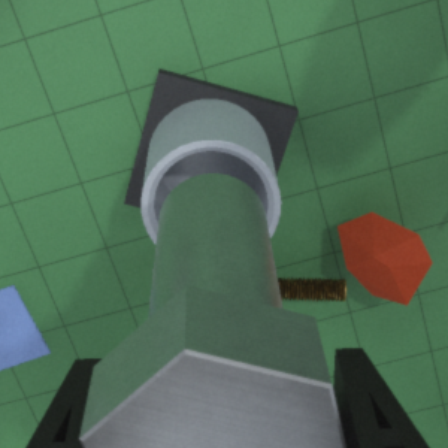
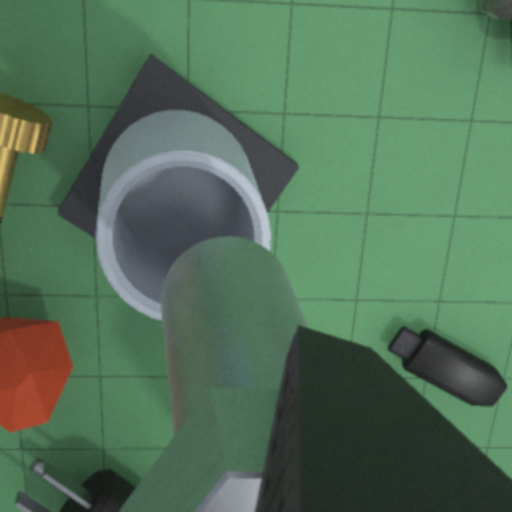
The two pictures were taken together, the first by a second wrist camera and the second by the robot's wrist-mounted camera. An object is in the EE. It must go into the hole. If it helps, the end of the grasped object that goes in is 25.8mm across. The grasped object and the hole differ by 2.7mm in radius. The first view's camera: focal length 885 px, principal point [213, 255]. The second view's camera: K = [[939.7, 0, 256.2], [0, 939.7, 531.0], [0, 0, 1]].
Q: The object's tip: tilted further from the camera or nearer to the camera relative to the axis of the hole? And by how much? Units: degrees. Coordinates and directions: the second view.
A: 0°

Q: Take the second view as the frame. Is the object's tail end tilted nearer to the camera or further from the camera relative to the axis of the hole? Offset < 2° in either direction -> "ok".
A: ok

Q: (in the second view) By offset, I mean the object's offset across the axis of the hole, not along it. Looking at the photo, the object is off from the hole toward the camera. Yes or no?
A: No

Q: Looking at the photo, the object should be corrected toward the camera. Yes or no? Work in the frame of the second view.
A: Yes
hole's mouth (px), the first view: [211, 207]
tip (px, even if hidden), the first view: [212, 221]
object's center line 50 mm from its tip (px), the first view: [216, 322]
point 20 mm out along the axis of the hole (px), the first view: [212, 238]
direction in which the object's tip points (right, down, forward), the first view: [-0.02, -0.42, 0.91]
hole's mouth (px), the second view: [184, 242]
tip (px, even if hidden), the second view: [225, 297]
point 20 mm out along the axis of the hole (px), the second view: [188, 275]
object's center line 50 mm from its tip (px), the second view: [256, 421]
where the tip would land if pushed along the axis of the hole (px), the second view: [216, 252]
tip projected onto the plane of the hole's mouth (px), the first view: [211, 181]

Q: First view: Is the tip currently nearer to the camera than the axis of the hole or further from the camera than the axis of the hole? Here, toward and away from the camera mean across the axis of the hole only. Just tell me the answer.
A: nearer

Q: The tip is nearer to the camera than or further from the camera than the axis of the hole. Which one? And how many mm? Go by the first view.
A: nearer, 7 mm
